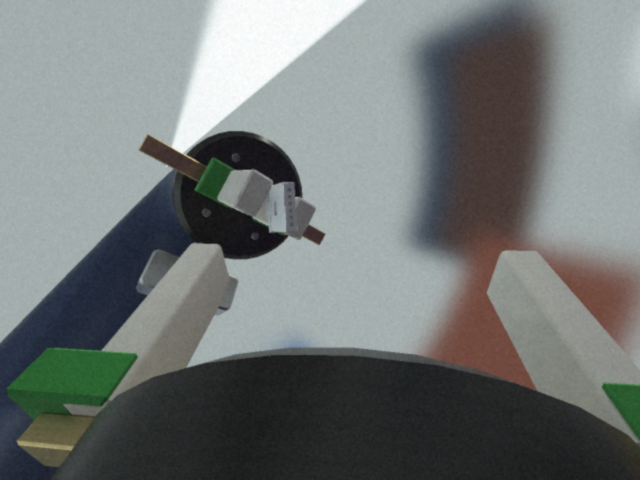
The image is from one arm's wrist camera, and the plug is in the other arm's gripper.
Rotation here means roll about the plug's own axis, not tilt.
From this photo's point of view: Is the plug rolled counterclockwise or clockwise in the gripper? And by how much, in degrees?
30° counterclockwise
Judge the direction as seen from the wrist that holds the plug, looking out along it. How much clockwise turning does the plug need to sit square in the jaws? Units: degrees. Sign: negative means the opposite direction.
-30
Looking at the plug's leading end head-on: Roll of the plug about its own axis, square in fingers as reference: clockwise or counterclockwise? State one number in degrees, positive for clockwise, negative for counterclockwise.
-30
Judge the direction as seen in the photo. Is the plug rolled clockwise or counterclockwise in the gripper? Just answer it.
counterclockwise
